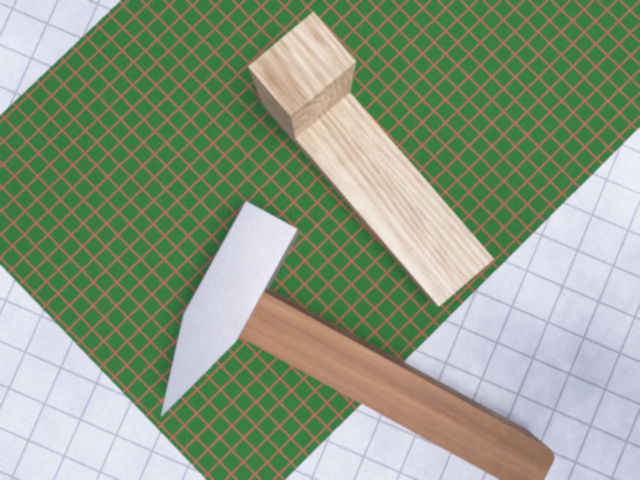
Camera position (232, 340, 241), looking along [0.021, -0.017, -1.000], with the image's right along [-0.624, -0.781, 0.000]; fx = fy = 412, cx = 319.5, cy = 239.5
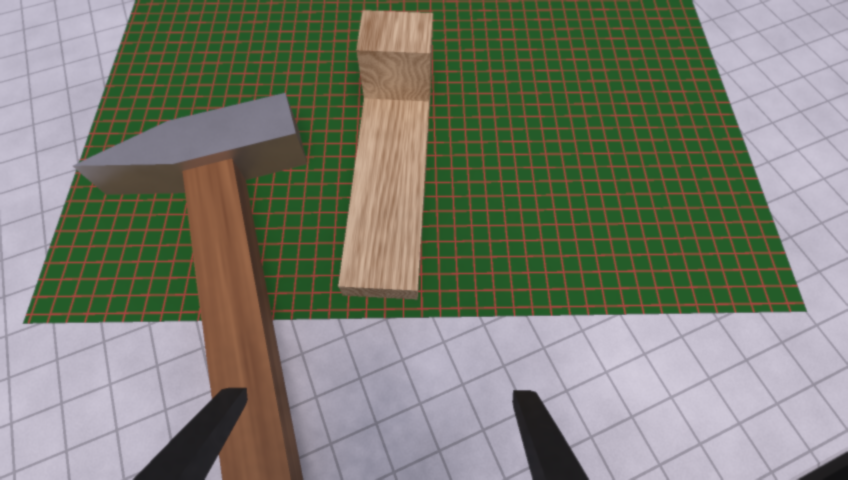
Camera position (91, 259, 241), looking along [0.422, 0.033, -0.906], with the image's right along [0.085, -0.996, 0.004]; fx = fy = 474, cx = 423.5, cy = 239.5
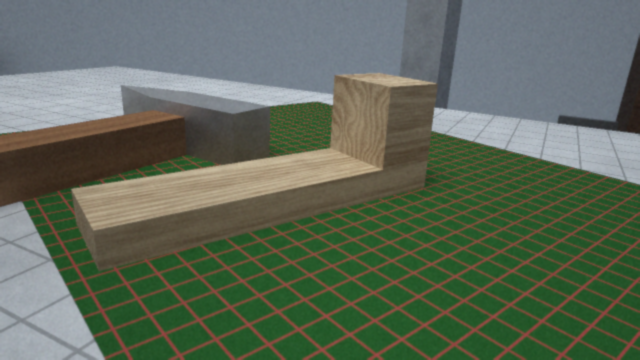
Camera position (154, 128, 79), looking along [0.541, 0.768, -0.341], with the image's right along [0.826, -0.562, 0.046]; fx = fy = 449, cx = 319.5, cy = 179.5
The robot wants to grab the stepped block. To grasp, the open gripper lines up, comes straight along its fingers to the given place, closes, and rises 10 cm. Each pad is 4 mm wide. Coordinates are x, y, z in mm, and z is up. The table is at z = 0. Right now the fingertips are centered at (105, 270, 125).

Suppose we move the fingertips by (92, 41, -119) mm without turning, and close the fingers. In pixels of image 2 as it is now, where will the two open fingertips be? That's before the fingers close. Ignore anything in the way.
(287, 239) and (401, 240)

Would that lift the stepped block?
No.

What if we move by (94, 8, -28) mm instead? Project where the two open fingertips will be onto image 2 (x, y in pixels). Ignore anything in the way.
(313, 137) and (480, 138)

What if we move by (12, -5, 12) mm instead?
(265, 334) and (545, 337)

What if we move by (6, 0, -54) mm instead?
(304, 395) and (485, 396)

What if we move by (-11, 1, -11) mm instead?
(245, 444) and (498, 446)

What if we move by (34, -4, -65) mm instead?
(334, 325) and (493, 326)

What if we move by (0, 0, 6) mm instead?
(238, 390) and (517, 392)
